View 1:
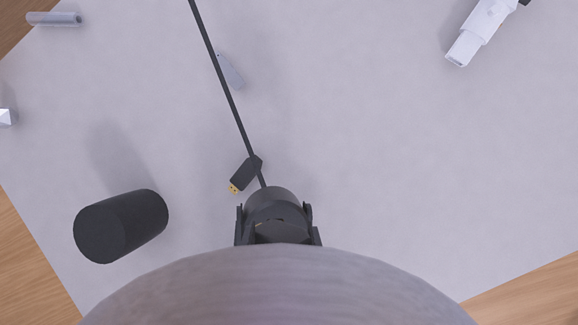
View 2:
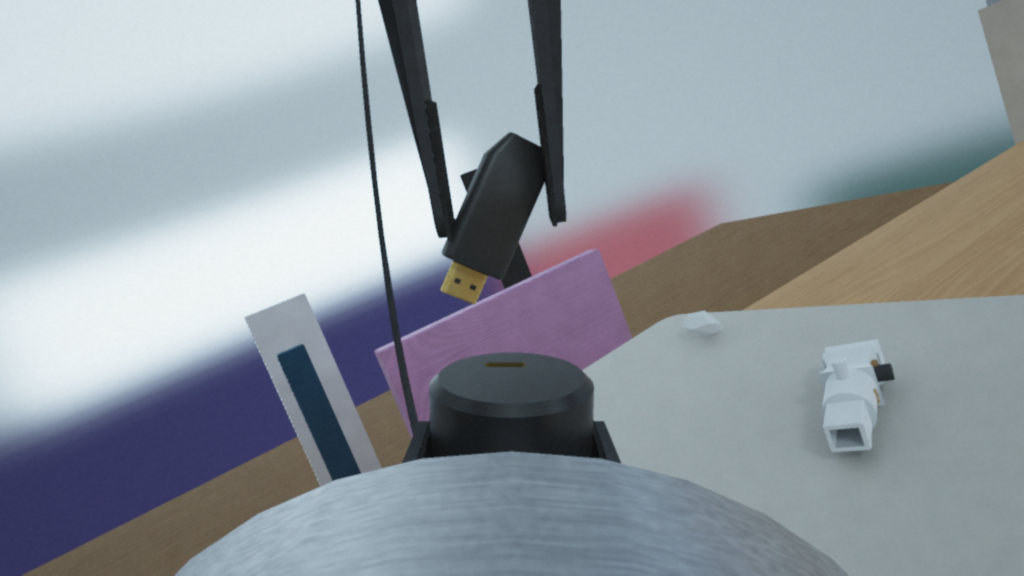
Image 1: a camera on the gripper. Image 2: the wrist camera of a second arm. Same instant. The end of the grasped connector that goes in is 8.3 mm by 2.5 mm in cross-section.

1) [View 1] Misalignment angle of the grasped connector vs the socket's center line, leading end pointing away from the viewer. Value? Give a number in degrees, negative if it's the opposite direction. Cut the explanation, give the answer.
5
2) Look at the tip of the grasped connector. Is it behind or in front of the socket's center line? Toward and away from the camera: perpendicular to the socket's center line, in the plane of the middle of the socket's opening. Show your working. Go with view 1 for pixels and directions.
View 1: leading end at (255, 228), socket at (275, 221)
View 2: leading end at (457, 297), socket at (505, 364)
Let g be the gap along the axis, d the offset away from view 1's camera, and s the offset to the right in view 1
s ≈ -9.3 mm
In view 1 it looks 0.2 mm out along the axis: 0.38 g + 0.92 d + 0.07 s = 0.2
In view 2 it looks 14.2 mm out along the axis: 0.95 g - 0.32 d + 0.06 s = 14.2
Solving: g = 13.9 mm, d = -4.8 mm
Final answer: In front
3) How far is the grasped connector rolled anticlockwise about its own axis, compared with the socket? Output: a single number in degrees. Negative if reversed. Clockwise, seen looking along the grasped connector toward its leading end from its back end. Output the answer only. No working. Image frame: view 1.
15
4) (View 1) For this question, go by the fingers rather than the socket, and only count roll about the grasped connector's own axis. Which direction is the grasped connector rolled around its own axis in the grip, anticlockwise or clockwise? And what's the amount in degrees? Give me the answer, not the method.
Anticlockwise, 19 degrees
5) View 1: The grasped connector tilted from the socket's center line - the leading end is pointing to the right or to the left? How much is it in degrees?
Left, 25 degrees
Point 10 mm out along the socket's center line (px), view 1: (277, 229)
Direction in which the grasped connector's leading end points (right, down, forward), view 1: [-0.53, 0.00, 0.85]
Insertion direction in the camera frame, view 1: [-0.15, -0.18, 0.97]
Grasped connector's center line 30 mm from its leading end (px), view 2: (514, 168)
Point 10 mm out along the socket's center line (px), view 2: (505, 319)
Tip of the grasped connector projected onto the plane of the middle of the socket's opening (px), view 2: (458, 360)
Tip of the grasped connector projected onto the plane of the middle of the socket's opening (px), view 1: (253, 216)
